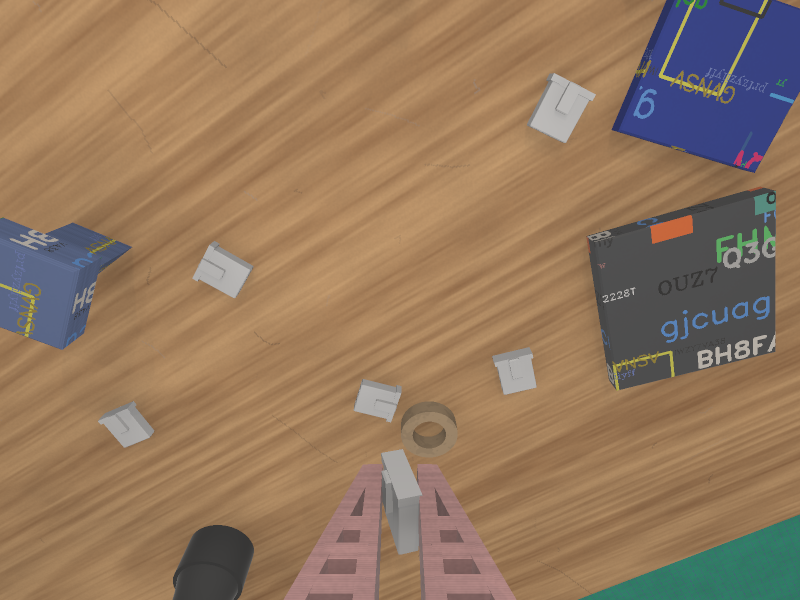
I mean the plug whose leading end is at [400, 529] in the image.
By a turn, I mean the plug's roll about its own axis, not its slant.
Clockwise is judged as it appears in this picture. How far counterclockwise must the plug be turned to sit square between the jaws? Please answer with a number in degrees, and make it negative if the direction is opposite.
-15

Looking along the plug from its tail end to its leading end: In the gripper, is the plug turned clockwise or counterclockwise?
Counterclockwise

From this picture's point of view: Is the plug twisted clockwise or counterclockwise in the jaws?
Counterclockwise
